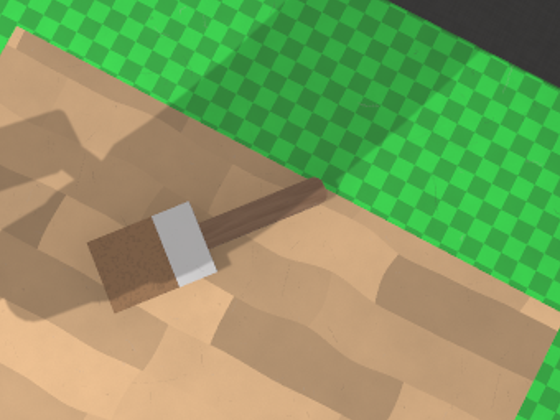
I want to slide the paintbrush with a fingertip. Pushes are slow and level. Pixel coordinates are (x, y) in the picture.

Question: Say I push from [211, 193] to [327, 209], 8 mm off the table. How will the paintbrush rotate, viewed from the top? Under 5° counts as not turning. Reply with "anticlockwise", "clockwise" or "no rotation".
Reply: clockwise

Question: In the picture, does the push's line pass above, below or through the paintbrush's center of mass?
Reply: Above it

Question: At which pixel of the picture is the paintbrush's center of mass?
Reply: [192, 241]

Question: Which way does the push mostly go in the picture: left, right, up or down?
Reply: right
